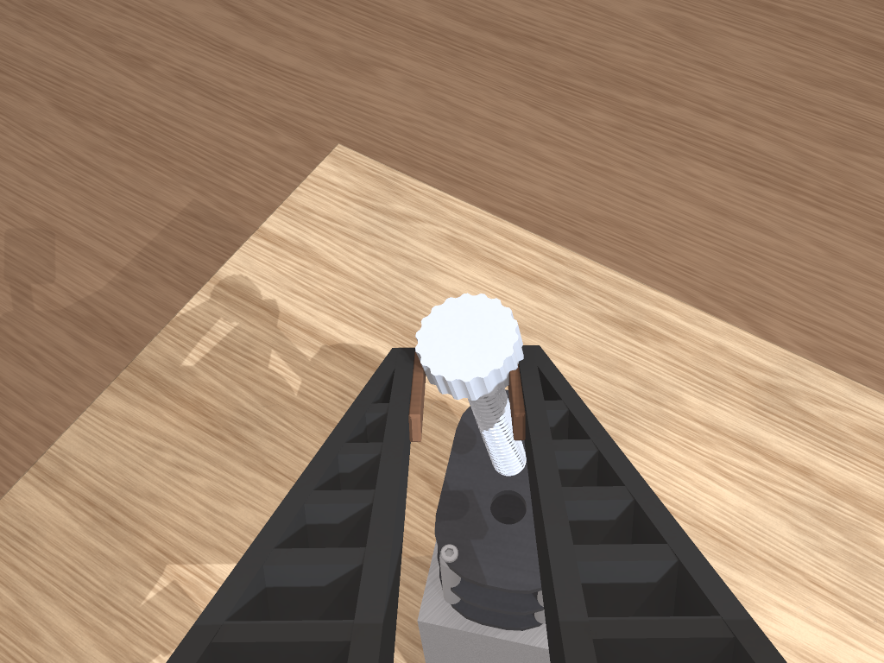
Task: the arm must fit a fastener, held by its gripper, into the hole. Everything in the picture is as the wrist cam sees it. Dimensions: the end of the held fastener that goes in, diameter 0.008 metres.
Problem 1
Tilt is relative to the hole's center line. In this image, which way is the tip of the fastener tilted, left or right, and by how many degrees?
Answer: Right, 10 degrees
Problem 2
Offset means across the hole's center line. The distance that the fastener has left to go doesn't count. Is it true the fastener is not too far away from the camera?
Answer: No
